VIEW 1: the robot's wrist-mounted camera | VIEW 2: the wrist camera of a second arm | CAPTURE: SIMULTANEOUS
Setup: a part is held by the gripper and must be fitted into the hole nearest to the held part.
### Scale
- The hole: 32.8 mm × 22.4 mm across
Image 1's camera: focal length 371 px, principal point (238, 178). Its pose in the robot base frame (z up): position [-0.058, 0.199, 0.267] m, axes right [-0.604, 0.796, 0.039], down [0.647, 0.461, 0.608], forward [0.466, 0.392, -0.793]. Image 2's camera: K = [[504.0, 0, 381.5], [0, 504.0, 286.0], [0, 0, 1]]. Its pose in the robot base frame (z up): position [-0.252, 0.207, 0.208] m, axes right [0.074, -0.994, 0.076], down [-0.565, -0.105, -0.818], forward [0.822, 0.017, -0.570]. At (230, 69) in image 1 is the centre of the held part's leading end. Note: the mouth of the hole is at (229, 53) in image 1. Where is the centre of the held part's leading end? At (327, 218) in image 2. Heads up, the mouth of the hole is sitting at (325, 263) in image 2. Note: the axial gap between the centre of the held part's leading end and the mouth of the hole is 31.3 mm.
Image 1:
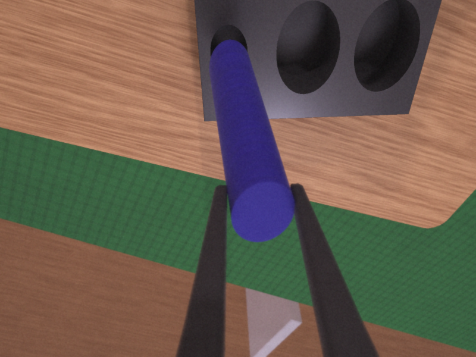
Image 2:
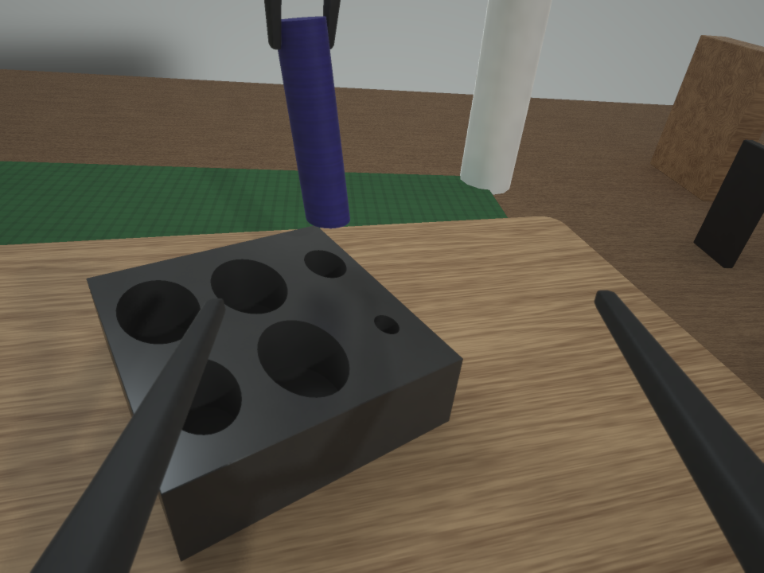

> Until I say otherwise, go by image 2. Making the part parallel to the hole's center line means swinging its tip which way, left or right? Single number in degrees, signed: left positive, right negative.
8

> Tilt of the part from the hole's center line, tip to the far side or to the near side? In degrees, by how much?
near side, 5 degrees

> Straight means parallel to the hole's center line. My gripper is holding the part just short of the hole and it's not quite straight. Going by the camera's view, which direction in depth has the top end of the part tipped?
Away from the camera

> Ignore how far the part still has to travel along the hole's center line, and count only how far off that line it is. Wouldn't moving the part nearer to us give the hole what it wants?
No

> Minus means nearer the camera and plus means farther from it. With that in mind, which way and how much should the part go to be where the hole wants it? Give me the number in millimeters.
+1.9 mm
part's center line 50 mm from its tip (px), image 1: (243, 127)
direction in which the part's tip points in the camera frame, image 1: [-0.13, -0.71, 0.69]
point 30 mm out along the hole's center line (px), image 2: (325, 218)
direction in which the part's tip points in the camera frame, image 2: [0.08, 0.86, 0.51]
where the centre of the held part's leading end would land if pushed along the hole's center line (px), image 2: (326, 265)
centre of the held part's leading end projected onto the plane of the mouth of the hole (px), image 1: (228, 49)

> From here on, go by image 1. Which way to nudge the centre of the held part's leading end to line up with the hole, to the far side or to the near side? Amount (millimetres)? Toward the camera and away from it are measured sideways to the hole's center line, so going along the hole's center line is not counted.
far side, 2.2 mm
